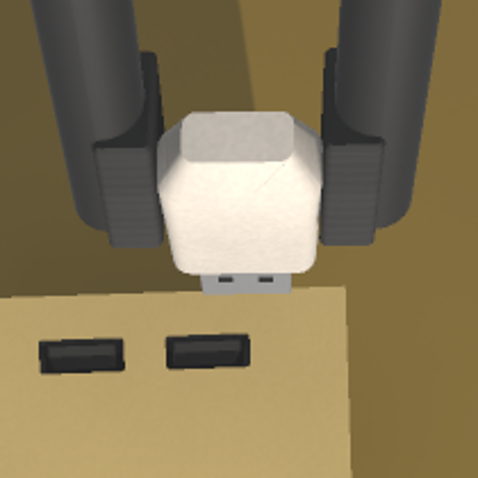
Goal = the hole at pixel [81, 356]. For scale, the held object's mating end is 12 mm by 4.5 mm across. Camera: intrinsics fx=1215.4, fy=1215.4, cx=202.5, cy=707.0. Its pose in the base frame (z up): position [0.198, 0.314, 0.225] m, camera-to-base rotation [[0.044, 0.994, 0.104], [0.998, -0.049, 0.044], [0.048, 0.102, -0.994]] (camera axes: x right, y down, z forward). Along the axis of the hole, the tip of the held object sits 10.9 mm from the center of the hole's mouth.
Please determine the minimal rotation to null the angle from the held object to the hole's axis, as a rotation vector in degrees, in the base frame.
[-6, 7, 0]
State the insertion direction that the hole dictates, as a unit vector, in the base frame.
[0.00, 0.00, -1.00]
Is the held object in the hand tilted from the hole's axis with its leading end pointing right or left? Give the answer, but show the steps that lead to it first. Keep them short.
Leading end at (247, 278)
30 mm back along its center line: (240, 178)
If it were straight, that would be at (269, 211)
The difference has a component of 29.2 px left
At about 8.93 px/mm, that's 29.2 / 8.93 = 3.3 mm
Its rear end leans asin(3.3 / 30) = 6° that way, so its leading end points right
Answer: right
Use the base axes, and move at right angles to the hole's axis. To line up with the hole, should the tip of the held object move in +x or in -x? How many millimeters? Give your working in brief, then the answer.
Move right ≈ -23.1 mm, along [0.04, 1.00, 0.00]
Move down in the image ≈ 8.6 mm, along [1.00, -0.04, 0.00]
x: -23.1 × 0.04 + 8.6 × 1.0 = 7.7 mm
Answer: +x, 7.7 mm
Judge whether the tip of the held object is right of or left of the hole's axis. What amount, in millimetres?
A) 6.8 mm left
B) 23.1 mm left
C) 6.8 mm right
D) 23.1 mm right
D
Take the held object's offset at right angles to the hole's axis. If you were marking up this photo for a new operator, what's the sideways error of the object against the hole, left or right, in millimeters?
Right, 23.1 mm
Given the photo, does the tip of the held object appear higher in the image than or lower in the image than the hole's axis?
higher
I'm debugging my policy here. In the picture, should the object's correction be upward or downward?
Downward
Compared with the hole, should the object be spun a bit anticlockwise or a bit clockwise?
anticlockwise
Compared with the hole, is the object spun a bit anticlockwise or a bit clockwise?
clockwise
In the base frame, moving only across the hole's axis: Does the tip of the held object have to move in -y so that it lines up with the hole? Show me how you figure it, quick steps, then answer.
Move right ≈ -23.1 mm, along [0.04, 1.00, 0.00]
Move down in the image ≈ 8.6 mm, along [1.00, -0.04, 0.00]
y: -23.1 × 1.0 + 8.6 × -0.04 = -23.4 mm
Answer: yes
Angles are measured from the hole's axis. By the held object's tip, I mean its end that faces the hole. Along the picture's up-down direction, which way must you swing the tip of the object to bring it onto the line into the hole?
Upward
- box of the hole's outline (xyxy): [38, 337, 125, 374]
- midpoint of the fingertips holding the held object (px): (242, 200)
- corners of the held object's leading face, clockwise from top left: (203, 262), (291, 261), (290, 294), (202, 295)
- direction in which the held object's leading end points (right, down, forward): [0.06, 0.02, 1.00]
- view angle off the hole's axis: 11 deg
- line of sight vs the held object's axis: 21 deg
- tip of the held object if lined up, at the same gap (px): (77, 341)
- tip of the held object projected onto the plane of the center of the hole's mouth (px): (240, 297)
